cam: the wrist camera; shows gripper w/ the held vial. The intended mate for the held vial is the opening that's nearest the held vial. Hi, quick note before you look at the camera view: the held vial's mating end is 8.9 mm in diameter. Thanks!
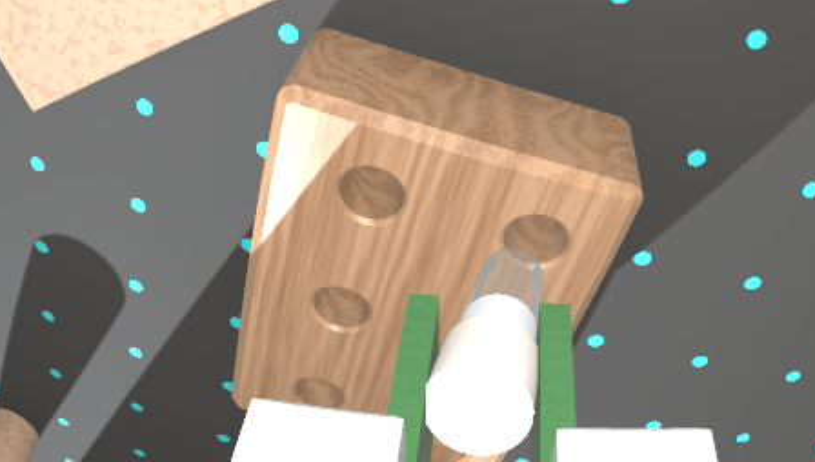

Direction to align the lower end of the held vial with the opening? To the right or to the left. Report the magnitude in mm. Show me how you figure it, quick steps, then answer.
Tip at x=512, y=275, opening at x=535, y=242
Gap along the axis ≈ 11.7 mm
Pushed straight in, it lands at x=514, y=224
Its miss has a component of 21.1 px to the left
Scale that way ≈ 6.5 px/mm
Offset = 21.1 / 6.5 = 3.2 mm
Answer: 3.2 mm right

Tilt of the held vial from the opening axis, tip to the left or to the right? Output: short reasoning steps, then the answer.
Tip at x=512, y=275
30 mm back along its center line: x=487, y=370
If it were straight, that would be at x=506, y=448
The difference has a component of 18.3 px to the left
At about 9.27 px/mm, that's 18.3 / 9.27 = 2.0 mm
Its tail end leans asin(2.0 / 30) = 4° that way, so its tip points to the right
Answer: Right

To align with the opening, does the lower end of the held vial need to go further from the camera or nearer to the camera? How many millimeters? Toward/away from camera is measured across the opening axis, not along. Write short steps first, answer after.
Tip at x=512, y=275, opening at x=535, y=242
Gap along the axis ≈ 11.7 mm
Pushed straight in, it lands at x=514, y=224
Its miss has a component of 17.8 px nearer to the camera
Scale that way ≈ 4.97 px/mm
Offset = 17.8 / 4.97 = 3.6 mm
Answer: 3.6 mm further

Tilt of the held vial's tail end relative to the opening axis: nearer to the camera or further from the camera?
Nearer

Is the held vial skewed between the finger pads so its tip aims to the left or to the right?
Right

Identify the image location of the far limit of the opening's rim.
x=534, y=266

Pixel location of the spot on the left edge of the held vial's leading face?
x=484, y=274

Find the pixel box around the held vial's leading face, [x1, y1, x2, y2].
[484, 249, 540, 301]

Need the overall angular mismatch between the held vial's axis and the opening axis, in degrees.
23
